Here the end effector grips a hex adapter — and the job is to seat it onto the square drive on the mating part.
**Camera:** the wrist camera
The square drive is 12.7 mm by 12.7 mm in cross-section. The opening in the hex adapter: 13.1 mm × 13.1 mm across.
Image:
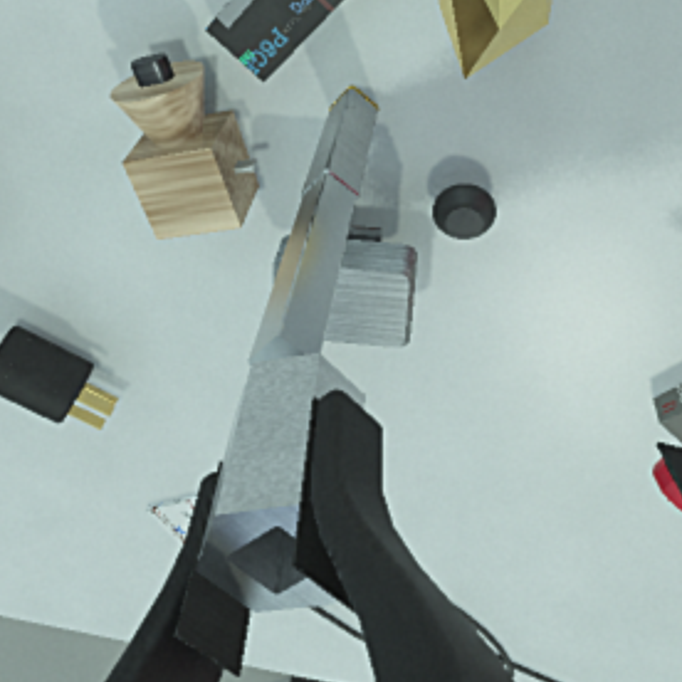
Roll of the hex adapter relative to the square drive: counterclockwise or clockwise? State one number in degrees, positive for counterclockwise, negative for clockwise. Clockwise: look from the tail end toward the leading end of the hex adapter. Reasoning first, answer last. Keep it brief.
Across its leading end, its midline runs from [255, 364] to [341, 439]
Matched to the square drive, that would run from [249, 369] to [347, 435]
So it's rolled about 8° clockwise
Final answer: -8

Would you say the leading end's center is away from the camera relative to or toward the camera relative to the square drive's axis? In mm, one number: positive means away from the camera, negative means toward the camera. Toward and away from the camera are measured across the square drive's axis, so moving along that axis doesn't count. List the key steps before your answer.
Leading end at [299, 403], square drive at [282, 363]
Gap along the axis ≈ 12.4 mm
Pushed straight on, it lands at [308, 364]
Its miss has a component of 5.5 px toward the camera
Scale that way ≈ 3.02 px/mm
Offset = 5.5 / 3.02 = 1.8 mm
Final answer: -1.8

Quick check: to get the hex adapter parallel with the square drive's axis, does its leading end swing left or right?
Right

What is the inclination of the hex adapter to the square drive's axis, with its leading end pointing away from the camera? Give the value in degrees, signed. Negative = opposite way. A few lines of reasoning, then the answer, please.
If it were straight, the hex adapter would be seen about 48° from end-on
It's seen about 41° from end-on
Its tail end leans 48 - 41 = 7° toward the camera, so its leading end points away from the camera
Final answer: 7

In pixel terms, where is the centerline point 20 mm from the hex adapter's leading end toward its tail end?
[290, 468]

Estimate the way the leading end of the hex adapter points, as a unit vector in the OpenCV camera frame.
[0.02, -0.49, 0.87]

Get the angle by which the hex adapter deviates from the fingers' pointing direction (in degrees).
0

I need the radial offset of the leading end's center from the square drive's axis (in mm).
6.3
